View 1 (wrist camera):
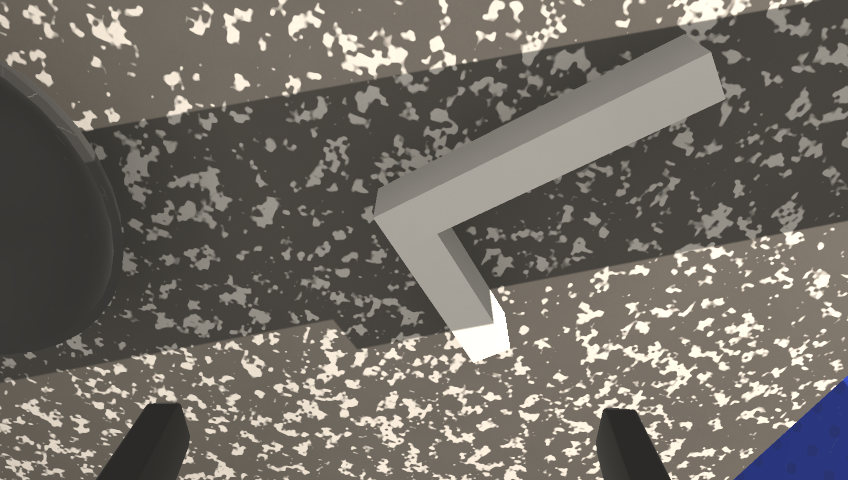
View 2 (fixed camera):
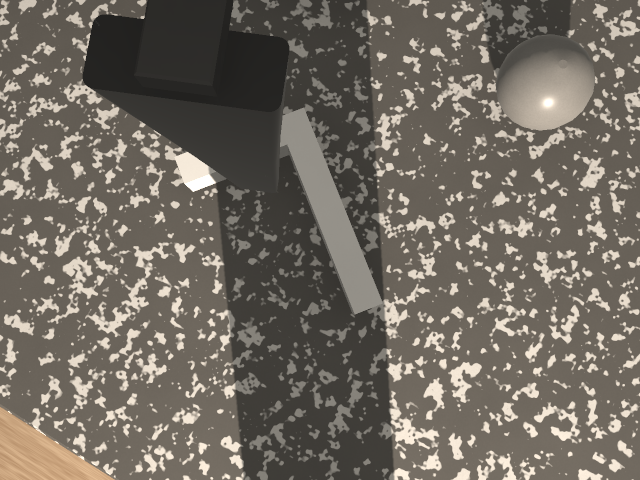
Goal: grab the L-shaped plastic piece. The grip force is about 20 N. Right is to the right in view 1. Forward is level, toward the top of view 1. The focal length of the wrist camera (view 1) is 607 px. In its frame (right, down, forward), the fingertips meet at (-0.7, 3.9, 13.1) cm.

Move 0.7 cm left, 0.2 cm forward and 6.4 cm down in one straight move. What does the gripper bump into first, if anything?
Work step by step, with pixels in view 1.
Path of the gripper's tip: (391, 423) to (380, 252)
Height above the table: 9.9 cm to 3.5 cm
Nothing is in the way.
Answer: Nothing

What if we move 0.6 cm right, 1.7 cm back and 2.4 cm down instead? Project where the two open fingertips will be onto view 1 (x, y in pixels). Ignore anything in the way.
(252, 394) and (591, 399)

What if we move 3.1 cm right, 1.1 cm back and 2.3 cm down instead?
(344, 381) and (691, 385)
